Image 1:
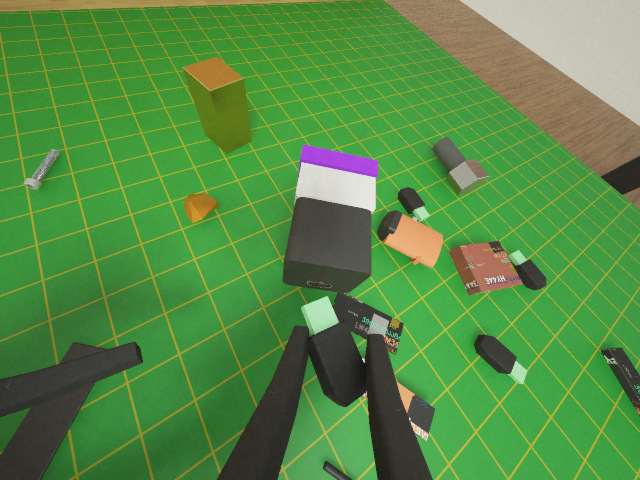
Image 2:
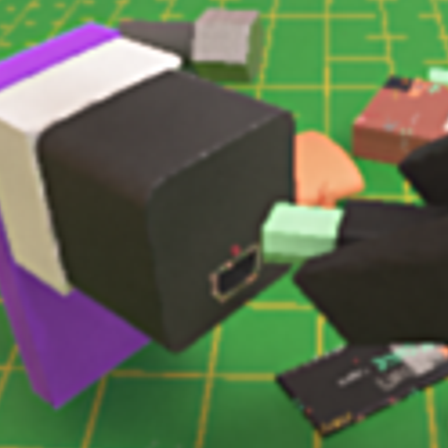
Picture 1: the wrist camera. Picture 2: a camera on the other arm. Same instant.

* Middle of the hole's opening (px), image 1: (319,285)
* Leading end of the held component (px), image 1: (313,302)
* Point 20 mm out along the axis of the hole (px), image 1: (315,319)
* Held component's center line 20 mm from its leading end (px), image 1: (329,343)
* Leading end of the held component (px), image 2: (268,233)
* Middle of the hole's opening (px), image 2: (237,274)
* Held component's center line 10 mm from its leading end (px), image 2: (320,239)
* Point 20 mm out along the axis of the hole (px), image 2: (306,311)
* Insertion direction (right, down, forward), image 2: [-0.77, -0.40, 0.50]
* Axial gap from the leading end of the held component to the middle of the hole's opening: 15 mm
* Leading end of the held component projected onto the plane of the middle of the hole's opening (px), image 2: (214,206)
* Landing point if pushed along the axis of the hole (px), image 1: (316,273)
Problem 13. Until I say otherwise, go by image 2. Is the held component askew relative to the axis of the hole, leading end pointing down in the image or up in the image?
Down
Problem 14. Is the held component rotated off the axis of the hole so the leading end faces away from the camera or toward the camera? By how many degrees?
22.2 degrees toward
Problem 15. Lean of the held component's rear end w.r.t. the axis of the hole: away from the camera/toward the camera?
Away
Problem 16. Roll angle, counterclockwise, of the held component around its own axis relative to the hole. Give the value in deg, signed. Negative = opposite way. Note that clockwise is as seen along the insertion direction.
-13.7
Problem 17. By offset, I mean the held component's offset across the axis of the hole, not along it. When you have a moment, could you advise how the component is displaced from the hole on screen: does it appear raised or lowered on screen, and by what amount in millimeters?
Raised, 11 mm
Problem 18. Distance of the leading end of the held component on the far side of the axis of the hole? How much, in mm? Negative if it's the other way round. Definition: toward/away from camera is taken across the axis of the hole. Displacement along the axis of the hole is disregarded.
-19
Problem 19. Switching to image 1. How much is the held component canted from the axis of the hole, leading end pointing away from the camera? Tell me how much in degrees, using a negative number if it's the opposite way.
-5.7
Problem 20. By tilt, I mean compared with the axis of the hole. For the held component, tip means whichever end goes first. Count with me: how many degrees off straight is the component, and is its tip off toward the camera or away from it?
5.7 degrees, toward the camera.
